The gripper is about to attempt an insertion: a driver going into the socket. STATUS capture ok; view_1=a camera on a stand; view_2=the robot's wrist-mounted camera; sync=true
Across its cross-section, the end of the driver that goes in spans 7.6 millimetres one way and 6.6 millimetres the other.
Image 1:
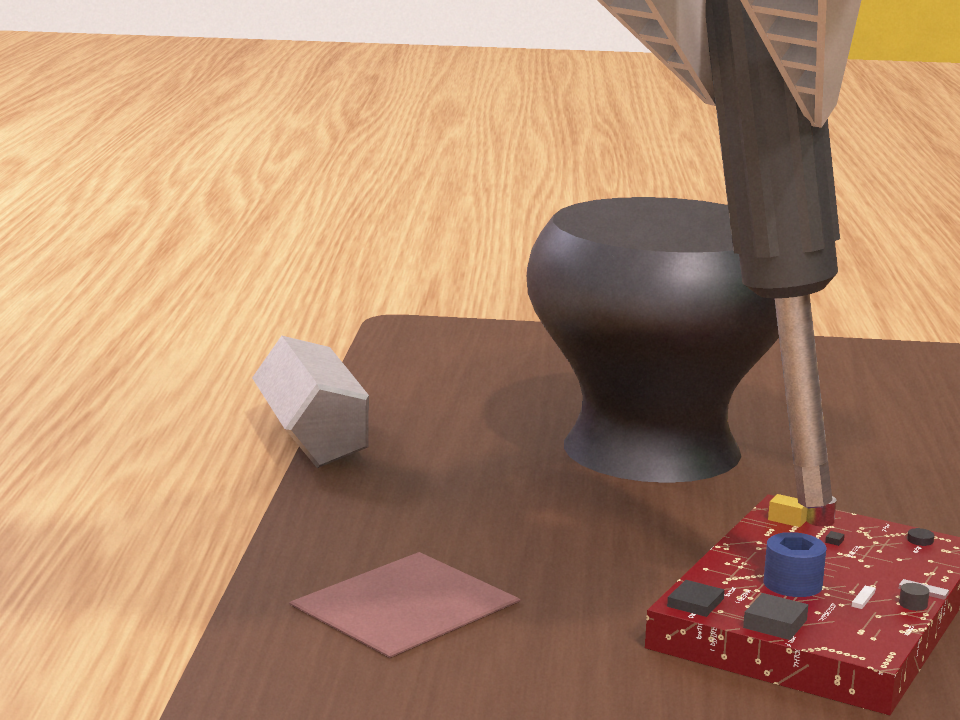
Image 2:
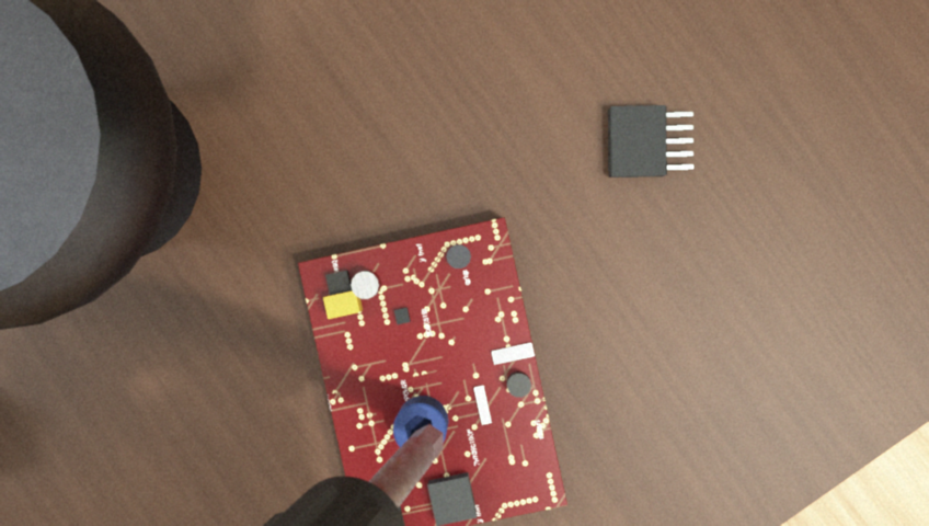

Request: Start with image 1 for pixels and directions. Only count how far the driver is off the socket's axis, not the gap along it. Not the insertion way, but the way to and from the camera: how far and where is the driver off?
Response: 1.2 mm too close to the camera
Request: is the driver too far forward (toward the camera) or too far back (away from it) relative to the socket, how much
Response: too far forward, 1.2 mm
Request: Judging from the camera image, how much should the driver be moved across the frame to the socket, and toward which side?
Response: 3.3 mm toward the left
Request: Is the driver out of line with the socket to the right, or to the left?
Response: right
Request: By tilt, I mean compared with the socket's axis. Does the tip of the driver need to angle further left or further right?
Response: Further left
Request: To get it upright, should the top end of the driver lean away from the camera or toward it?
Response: toward
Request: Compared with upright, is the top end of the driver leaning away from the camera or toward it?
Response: away
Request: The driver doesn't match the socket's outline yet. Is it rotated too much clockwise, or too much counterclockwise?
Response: It's rotated too much clockwise.
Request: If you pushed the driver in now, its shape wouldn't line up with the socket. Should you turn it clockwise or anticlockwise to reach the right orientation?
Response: Turn it anticlockwise.
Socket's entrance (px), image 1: x=796, y=543
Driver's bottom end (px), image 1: x=815, y=503
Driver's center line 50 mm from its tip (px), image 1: x=791, y=287
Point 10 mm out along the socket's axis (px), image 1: x=800, y=503
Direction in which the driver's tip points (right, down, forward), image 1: [0.15, 0.96, 0.24]
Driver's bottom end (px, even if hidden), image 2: x=430, y=439
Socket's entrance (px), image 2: x=419, y=430
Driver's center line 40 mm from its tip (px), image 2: x=373, y=506
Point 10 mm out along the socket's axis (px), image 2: x=415, y=440
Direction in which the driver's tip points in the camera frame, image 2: [0.22, -0.09, 0.97]
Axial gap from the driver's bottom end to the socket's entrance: 10.8 mm
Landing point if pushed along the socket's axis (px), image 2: x=433, y=428
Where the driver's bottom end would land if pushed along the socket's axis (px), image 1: x=811, y=547
